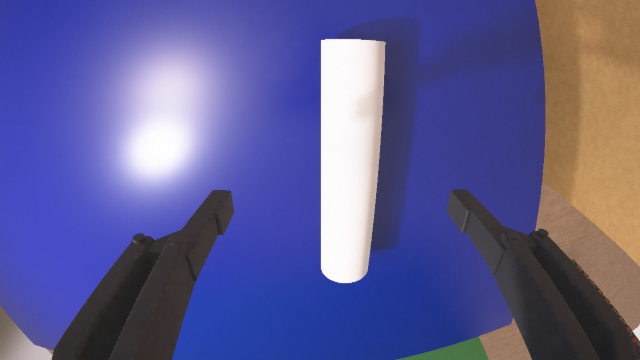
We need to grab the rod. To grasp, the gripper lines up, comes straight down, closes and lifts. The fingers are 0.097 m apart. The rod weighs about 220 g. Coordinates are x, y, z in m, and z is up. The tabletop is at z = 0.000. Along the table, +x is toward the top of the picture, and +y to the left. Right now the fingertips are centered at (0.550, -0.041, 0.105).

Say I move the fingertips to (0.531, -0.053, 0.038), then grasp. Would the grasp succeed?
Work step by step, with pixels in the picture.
Open fingertips: (281, 177) and (422, 177)
Their height above the table: 0.038 m
Way in: clear.
The fingers overlap it by 0.003 m from their tips.
They meet a corner or a slope.
That's too steep for friction to hold.
Answer: No.
